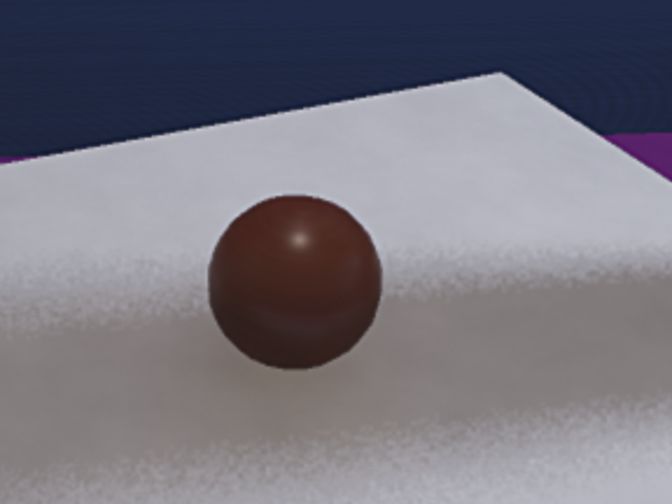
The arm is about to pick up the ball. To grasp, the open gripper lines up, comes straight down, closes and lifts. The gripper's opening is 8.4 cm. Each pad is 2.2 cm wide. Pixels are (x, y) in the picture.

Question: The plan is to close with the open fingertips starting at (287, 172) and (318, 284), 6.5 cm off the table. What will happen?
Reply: It slips out of the fingers as they lift.
